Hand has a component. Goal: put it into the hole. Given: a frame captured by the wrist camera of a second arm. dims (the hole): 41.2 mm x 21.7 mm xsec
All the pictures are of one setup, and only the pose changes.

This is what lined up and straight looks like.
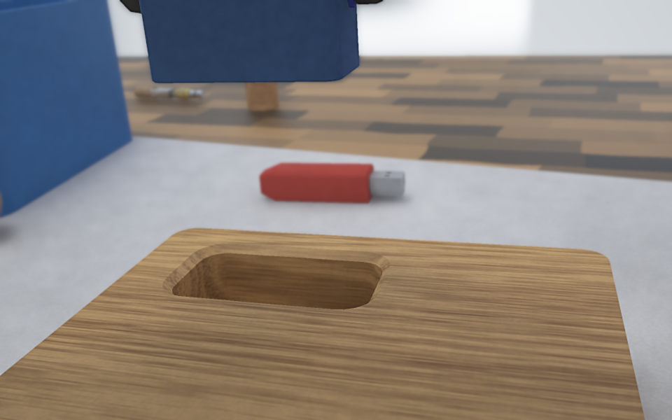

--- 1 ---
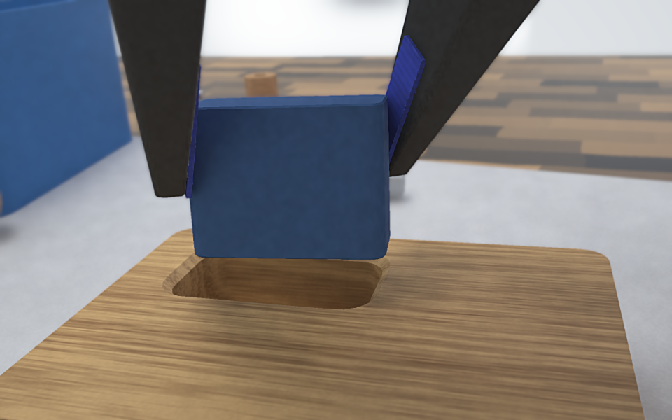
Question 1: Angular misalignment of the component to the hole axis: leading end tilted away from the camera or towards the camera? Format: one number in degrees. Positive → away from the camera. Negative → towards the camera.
-6
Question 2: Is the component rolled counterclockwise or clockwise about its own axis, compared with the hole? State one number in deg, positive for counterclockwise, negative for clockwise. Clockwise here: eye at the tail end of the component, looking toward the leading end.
8
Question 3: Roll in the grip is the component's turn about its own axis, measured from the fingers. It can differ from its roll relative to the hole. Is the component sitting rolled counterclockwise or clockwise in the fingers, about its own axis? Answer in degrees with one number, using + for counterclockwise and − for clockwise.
-30
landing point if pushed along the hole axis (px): (298, 283)
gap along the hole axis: 0.0083 m

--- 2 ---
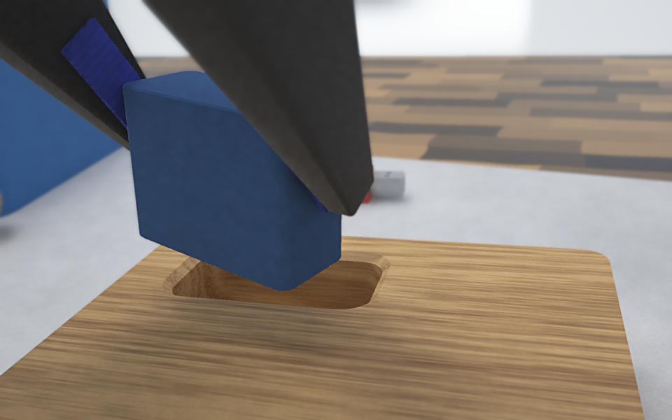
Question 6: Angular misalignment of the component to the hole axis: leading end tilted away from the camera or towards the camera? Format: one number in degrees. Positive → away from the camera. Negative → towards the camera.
2
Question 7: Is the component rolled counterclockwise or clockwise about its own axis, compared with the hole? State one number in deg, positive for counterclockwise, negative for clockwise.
-20
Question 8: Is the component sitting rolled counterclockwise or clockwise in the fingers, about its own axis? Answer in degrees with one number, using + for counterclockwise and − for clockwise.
-2
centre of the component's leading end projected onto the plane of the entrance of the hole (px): (245, 311)
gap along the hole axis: 0.0132 m

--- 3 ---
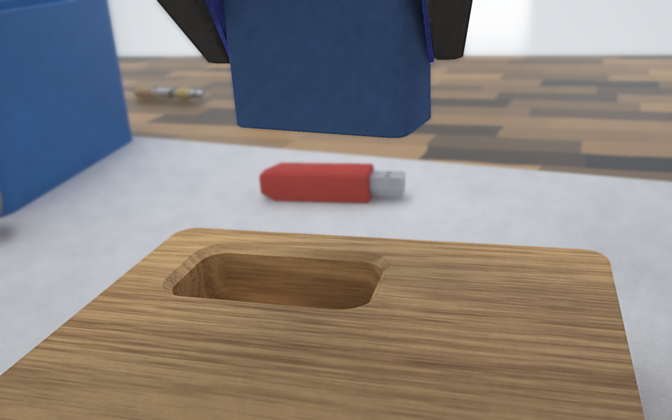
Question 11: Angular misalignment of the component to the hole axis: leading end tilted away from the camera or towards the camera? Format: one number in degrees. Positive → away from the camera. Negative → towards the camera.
0
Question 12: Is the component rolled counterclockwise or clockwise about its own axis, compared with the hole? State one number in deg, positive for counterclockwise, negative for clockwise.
-11
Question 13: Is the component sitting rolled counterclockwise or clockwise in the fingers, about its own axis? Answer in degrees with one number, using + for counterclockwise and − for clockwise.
-11
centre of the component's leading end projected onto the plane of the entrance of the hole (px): (341, 260)
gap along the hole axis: 0.0296 m

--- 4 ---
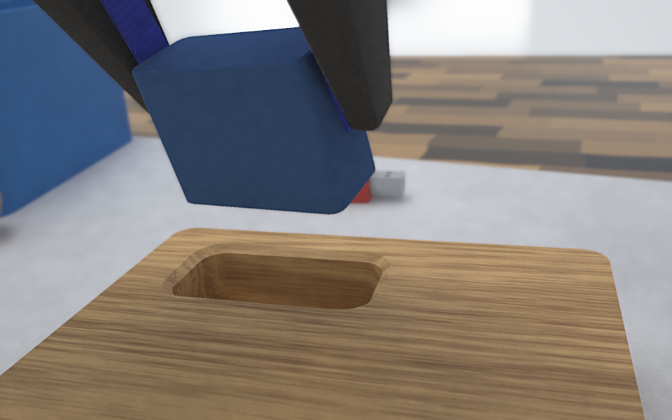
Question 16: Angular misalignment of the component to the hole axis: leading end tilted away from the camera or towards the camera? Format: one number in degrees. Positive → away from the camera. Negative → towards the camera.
9
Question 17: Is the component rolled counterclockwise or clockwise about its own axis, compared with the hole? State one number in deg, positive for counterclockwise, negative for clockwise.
-14
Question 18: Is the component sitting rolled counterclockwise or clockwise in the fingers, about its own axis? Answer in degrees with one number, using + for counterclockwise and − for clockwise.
0
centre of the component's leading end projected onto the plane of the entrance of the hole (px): (287, 278)
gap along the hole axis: 0.0198 m

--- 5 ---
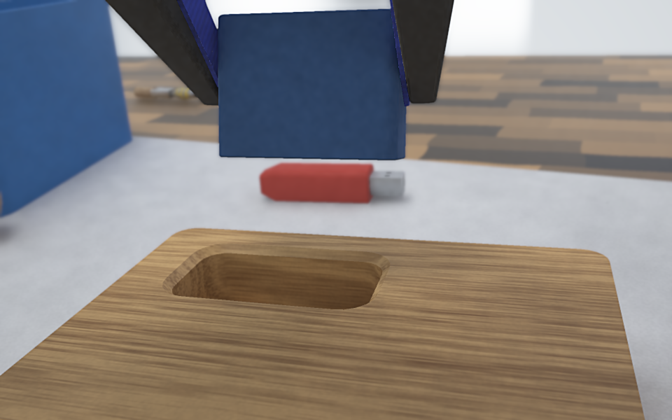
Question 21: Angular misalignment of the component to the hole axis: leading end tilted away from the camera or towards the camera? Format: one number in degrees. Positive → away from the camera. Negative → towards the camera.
-15
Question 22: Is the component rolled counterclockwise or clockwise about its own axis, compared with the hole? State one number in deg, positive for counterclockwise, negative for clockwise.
3
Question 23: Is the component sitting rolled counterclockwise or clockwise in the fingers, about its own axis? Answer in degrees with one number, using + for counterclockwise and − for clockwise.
0
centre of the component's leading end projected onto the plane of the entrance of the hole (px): (320, 255)
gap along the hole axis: 0.0218 m

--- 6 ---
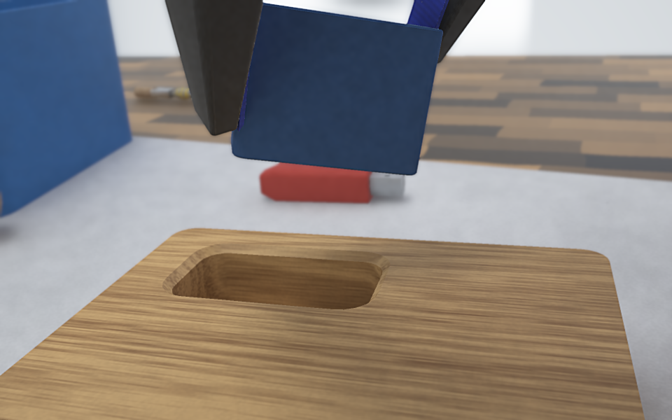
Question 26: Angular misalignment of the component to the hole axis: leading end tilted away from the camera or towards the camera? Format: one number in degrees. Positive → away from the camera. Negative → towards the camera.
-3
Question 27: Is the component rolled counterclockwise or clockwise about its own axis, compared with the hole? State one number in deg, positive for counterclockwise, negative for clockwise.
25
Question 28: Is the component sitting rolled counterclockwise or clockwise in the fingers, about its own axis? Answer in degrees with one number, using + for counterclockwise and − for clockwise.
-23
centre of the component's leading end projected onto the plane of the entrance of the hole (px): (329, 259)
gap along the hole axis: 0.0225 m
